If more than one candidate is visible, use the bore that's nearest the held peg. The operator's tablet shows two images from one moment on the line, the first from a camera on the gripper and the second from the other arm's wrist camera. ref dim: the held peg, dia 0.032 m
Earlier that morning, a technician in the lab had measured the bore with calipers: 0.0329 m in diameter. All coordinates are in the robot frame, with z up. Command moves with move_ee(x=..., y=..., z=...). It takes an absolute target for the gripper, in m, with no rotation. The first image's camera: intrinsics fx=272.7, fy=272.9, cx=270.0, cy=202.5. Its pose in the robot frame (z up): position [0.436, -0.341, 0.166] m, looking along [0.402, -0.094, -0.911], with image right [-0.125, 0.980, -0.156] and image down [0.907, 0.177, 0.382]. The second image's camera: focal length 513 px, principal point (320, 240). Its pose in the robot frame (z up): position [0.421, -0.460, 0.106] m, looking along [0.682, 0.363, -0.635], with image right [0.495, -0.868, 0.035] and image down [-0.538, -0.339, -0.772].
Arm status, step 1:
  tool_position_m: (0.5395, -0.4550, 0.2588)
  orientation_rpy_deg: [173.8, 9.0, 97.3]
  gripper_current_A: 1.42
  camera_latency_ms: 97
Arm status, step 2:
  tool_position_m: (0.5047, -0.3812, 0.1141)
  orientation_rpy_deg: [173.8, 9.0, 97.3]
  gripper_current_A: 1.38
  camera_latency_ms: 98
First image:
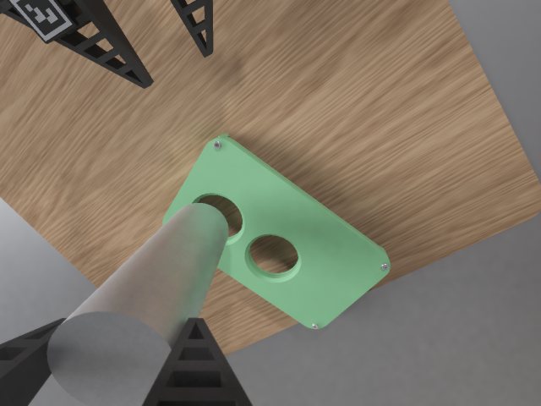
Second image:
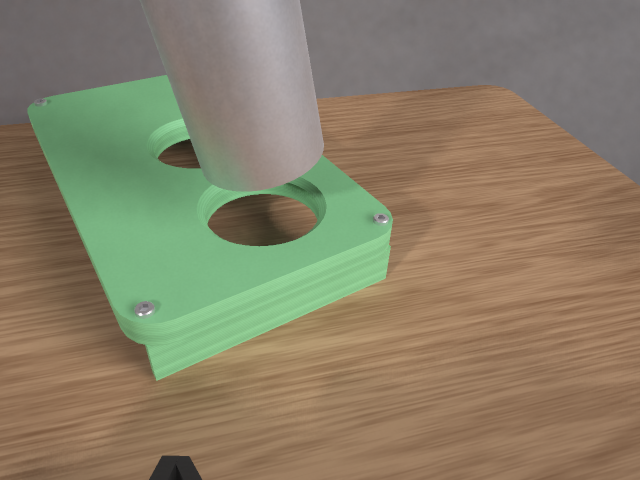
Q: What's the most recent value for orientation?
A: [173.8, 9.0, 97.3]
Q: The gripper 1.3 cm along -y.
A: move_ee(x=0.5047, y=-0.3942, z=0.1141)
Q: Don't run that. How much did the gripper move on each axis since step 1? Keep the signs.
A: (-0.0348, 0.0738, -0.1447)
